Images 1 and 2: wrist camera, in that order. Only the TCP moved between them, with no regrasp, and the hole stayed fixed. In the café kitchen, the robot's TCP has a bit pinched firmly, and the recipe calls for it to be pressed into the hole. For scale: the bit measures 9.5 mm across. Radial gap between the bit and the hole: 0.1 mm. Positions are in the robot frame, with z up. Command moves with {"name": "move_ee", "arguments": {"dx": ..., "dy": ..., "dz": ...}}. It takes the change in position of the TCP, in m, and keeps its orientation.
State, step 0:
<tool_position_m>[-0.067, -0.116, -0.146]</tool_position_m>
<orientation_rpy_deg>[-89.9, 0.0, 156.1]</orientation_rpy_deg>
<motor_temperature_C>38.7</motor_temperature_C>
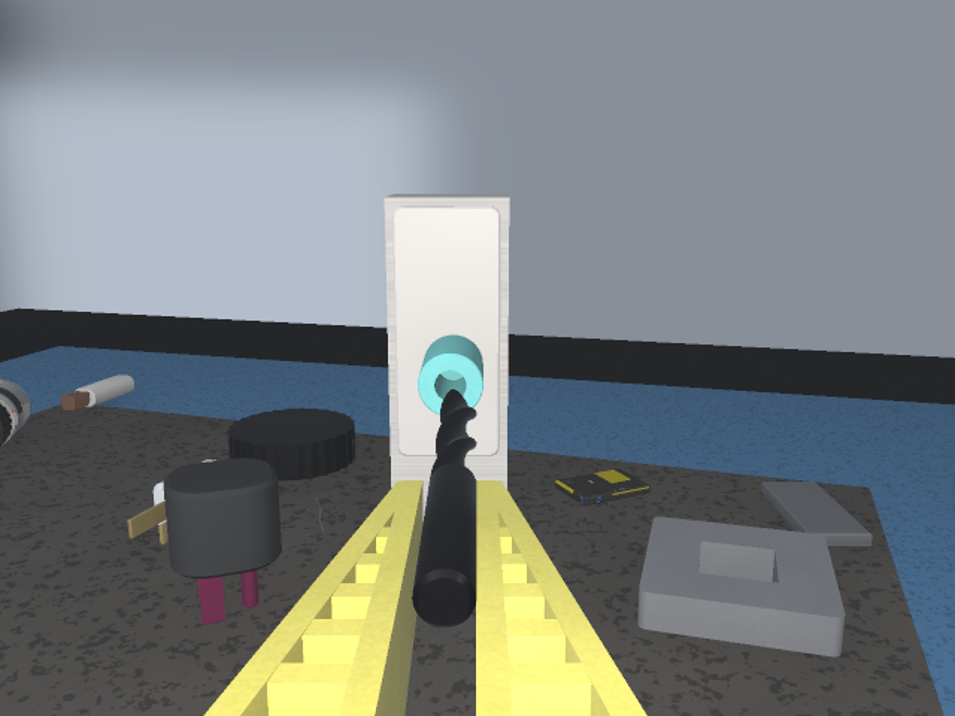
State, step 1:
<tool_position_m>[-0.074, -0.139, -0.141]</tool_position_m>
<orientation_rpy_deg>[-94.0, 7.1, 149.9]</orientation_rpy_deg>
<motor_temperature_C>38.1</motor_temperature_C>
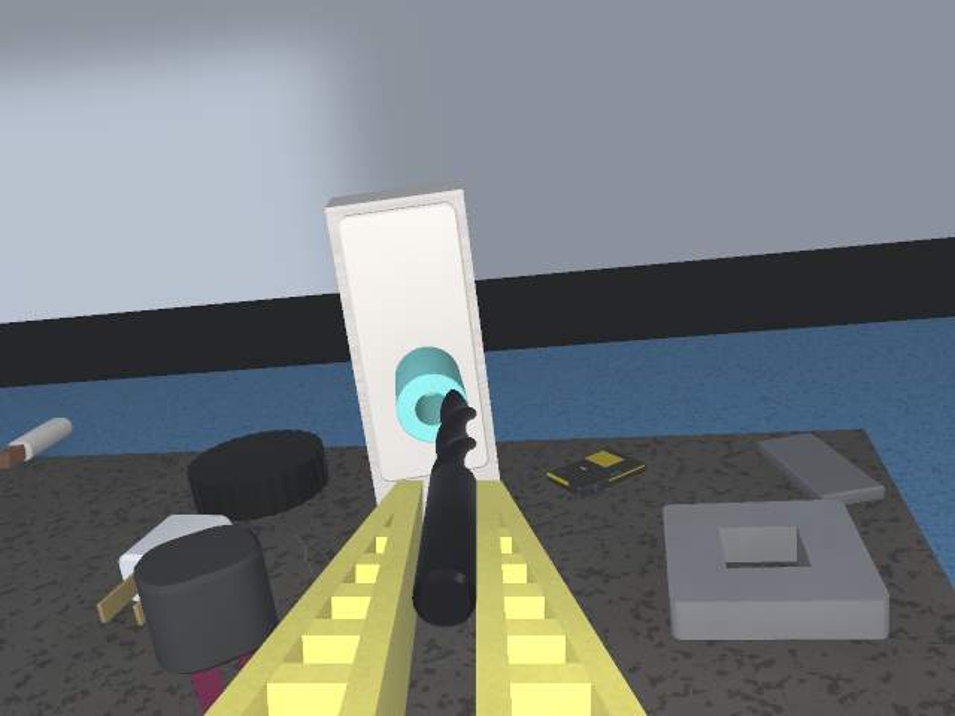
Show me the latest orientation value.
[-94.0, 7.1, 149.9]

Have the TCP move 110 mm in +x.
{"name": "move_ee", "arguments": {"dx": 0.110, "dy": 0.000, "dz": 0.000}}
